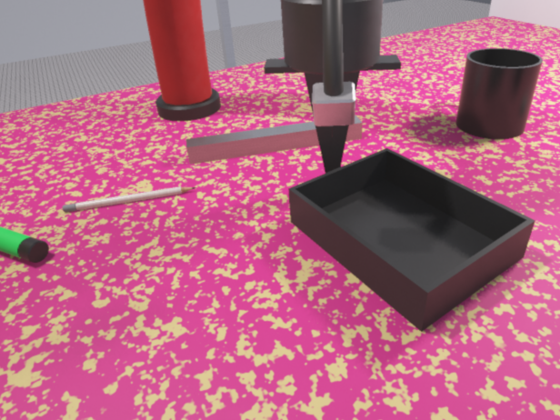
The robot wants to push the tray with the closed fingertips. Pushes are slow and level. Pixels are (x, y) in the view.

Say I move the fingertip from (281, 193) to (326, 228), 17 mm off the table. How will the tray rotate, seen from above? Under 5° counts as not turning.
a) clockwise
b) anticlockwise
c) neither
b
